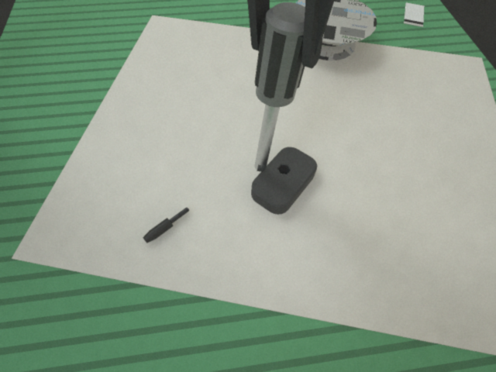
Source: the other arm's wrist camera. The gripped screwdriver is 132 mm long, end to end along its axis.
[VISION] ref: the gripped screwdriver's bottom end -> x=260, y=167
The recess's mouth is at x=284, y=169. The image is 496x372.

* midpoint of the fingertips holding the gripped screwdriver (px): x=285, y=56
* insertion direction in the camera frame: [-0.02, 0.53, 0.85]
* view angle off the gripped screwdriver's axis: 37°
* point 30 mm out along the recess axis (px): x=288, y=147
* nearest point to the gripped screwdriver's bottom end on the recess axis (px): x=284, y=165
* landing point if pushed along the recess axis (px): x=259, y=171

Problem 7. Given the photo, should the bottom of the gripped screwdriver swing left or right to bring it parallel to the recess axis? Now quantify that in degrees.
right, 3°

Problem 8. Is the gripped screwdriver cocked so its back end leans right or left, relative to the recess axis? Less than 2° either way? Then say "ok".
right

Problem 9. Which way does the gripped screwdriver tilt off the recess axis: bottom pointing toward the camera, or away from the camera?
toward

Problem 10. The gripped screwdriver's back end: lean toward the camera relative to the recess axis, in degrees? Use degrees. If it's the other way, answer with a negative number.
-2

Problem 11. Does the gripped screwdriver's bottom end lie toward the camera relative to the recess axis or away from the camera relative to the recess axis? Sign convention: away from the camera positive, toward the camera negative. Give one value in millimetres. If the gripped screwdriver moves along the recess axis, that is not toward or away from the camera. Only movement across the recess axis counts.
-6
